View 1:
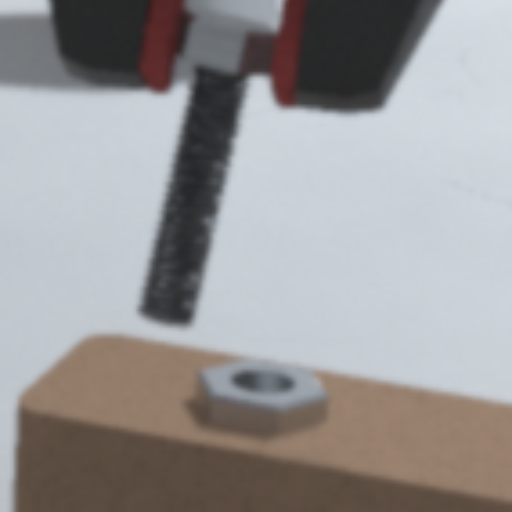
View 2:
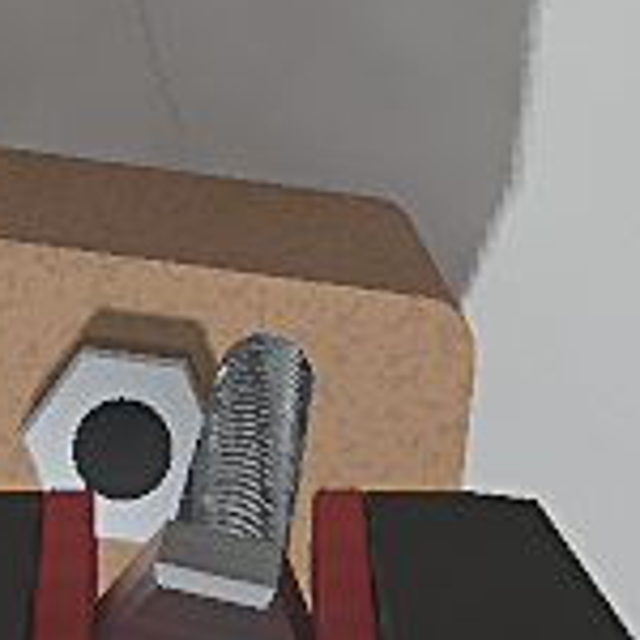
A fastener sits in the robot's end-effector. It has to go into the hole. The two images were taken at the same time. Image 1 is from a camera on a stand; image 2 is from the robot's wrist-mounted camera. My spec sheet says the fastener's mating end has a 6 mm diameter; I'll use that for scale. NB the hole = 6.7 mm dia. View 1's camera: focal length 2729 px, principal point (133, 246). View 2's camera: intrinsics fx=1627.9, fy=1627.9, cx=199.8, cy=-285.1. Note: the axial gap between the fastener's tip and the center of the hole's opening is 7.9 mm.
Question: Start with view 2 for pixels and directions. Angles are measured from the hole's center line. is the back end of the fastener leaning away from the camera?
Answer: yes

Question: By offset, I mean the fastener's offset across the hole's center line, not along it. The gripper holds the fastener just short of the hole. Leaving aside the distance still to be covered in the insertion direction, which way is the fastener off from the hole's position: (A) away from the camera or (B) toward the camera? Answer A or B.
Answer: B

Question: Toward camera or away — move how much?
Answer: 7 mm away from the camera.
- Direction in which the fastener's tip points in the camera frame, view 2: [0.14, -0.05, 0.99]
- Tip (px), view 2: (266, 377)
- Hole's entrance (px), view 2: (122, 449)
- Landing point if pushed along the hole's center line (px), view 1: (159, 394)
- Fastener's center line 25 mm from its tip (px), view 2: (212, 620)
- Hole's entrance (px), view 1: (262, 381)
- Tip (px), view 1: (164, 318)
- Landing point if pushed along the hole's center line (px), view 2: (261, 337)
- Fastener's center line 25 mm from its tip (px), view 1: (222, 70)

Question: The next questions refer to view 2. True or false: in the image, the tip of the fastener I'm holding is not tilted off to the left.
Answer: True

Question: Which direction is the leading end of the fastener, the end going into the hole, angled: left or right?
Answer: right
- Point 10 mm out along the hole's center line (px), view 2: (114, 512)
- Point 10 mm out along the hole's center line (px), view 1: (270, 287)

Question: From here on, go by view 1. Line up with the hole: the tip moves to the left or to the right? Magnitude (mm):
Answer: Right, 10 mm

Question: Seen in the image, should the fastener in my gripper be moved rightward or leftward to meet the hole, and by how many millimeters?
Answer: Rightward, 10 mm
